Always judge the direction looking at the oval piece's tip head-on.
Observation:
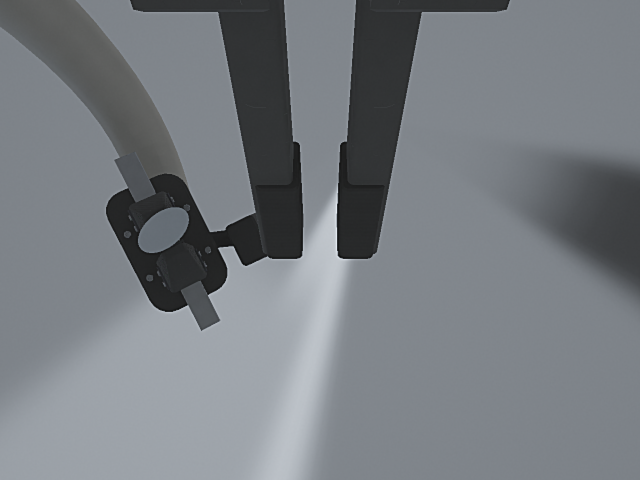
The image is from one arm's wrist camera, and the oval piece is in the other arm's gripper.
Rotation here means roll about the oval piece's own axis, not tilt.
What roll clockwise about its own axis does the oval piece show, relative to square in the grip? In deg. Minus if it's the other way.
-16

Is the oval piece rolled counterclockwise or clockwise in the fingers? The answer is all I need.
Counterclockwise
